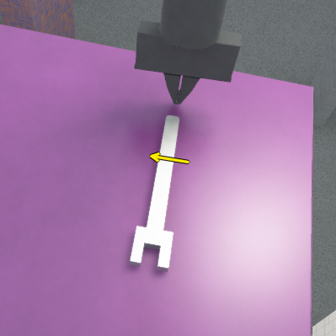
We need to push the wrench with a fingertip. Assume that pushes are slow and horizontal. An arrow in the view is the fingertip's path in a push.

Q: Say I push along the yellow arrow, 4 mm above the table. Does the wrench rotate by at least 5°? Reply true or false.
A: true
